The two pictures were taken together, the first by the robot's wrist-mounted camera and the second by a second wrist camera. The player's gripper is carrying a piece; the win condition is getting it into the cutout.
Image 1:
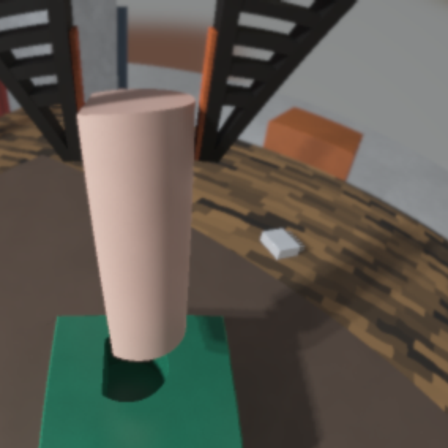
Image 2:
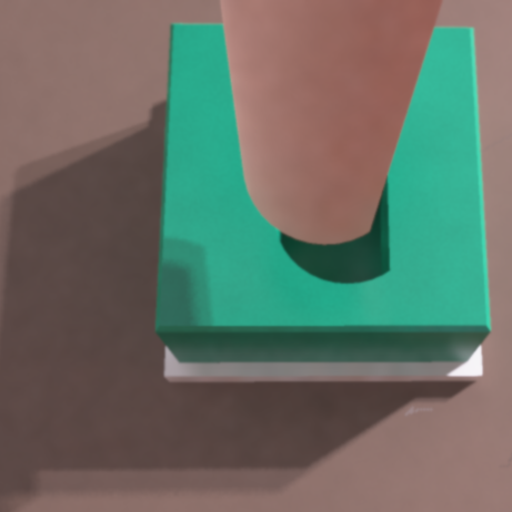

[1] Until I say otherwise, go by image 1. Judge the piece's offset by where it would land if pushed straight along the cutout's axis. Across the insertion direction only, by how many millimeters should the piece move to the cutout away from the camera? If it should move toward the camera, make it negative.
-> -1.3 mm
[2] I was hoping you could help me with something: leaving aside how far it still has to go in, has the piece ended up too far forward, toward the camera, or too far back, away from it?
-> back
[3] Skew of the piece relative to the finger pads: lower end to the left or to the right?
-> right
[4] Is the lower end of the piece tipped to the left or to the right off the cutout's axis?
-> right
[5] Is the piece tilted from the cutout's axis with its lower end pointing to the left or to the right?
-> right
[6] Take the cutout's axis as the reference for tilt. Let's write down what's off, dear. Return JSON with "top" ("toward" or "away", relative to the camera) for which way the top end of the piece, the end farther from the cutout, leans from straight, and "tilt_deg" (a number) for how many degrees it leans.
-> {"top": "away", "tilt_deg": 5}
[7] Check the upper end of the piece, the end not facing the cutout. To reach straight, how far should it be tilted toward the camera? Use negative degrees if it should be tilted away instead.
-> 5°
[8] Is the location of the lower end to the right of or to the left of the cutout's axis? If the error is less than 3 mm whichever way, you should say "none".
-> right
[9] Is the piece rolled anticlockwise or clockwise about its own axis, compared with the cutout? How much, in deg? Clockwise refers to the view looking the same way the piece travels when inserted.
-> 0 degrees
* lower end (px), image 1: (140, 325)
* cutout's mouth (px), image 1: (127, 365)
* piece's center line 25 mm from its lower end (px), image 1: (136, 268)
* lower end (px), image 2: (323, 167)
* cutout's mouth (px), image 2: (346, 216)
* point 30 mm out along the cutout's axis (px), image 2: (351, 143)
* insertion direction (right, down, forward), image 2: [-0.03, 0.21, 0.98]
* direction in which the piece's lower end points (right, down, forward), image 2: [-0.09, 0.13, 0.99]
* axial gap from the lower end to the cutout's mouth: 23.5 mm
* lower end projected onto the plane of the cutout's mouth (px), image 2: (323, 222)
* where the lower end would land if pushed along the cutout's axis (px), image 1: (140, 362)
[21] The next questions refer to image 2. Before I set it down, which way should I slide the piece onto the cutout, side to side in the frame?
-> Right
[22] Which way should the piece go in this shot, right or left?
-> It should go right.
